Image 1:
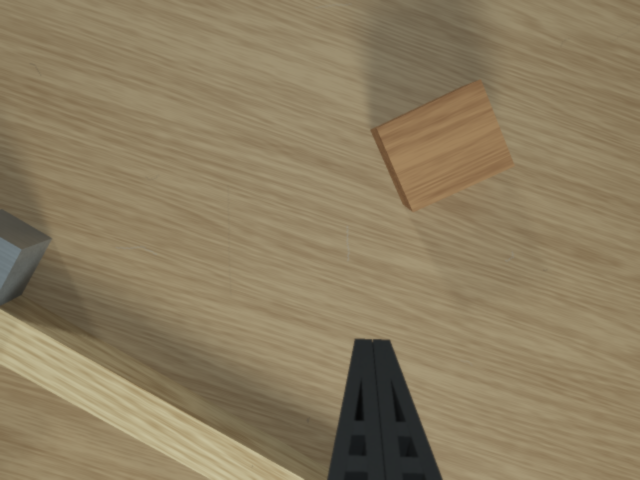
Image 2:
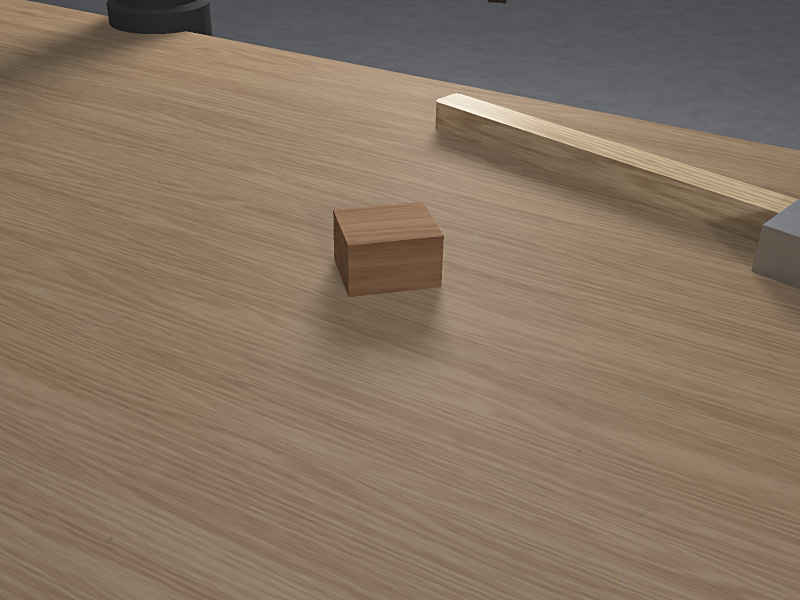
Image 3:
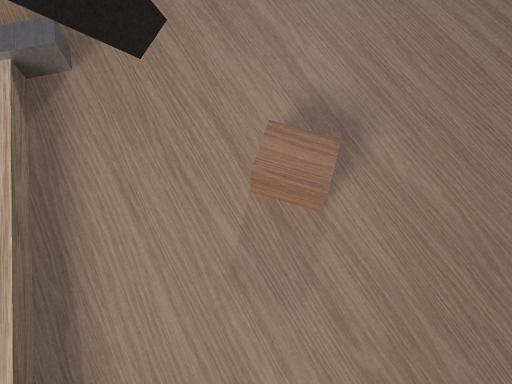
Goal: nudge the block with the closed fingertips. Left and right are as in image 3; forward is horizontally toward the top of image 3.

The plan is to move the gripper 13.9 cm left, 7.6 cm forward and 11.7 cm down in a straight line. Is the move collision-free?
No
